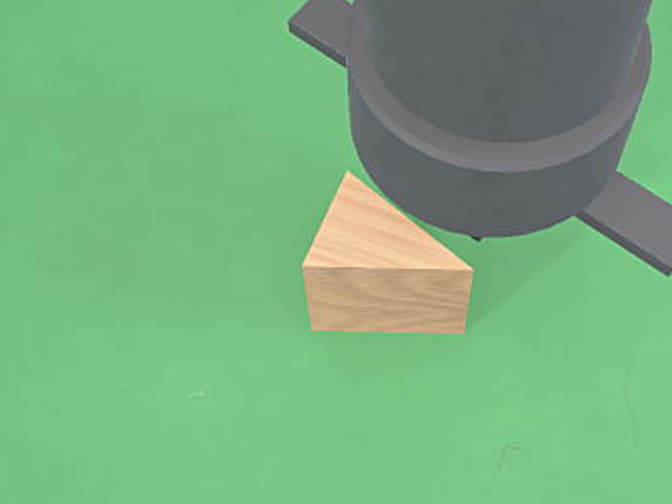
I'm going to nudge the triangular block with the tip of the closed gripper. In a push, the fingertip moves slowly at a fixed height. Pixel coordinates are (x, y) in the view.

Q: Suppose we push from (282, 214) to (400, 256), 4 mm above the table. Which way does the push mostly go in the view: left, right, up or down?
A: right

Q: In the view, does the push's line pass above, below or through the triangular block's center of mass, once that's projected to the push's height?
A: Above it

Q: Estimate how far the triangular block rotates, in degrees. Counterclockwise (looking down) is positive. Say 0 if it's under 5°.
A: -29
